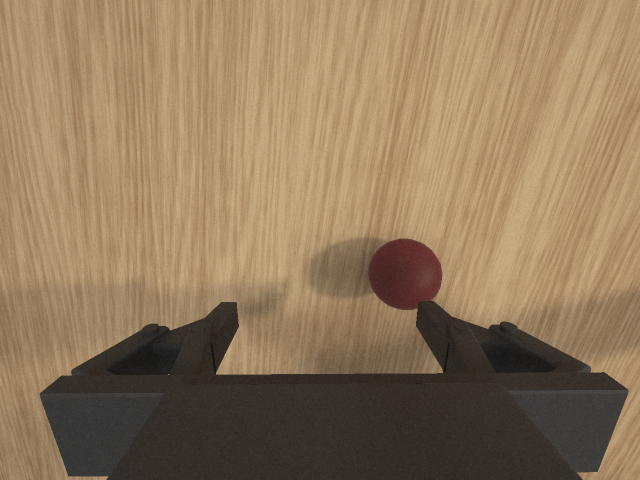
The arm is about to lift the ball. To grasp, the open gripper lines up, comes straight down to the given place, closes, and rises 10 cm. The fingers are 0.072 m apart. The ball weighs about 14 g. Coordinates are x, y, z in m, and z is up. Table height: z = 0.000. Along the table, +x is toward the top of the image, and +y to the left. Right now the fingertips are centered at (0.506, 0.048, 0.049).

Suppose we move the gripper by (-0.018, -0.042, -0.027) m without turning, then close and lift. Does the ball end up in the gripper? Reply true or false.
false
